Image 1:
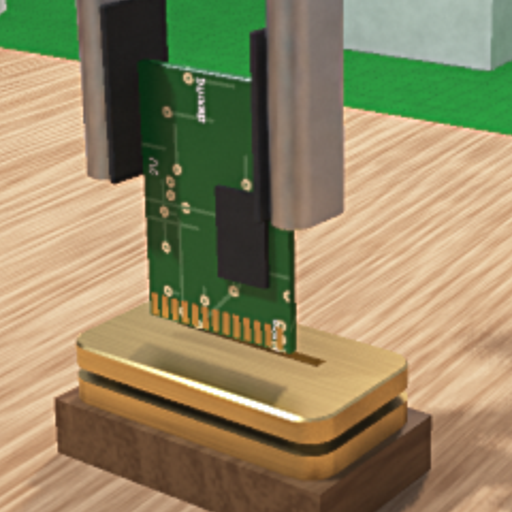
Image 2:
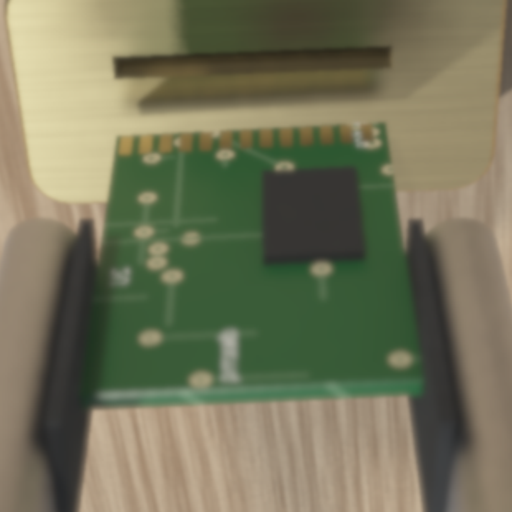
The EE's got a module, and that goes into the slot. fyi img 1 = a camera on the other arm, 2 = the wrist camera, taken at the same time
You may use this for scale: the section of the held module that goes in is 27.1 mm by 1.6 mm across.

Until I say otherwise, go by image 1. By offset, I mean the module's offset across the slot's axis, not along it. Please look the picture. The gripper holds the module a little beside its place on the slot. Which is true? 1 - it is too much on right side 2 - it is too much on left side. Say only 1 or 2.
2
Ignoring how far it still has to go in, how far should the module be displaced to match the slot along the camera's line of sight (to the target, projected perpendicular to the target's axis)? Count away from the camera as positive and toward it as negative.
+4 mm
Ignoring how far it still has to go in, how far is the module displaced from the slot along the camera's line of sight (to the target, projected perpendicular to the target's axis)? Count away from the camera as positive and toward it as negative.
-4 mm
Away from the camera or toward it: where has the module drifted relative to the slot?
Toward it
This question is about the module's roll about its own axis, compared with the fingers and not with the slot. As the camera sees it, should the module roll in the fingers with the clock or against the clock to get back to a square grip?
with the clock
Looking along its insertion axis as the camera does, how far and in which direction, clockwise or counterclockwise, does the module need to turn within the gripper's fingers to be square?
It needs to turn 3° clockwise in the fingers.
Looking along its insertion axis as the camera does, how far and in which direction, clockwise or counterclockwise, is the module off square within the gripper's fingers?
It's 3° counterclockwise off square in the fingers.
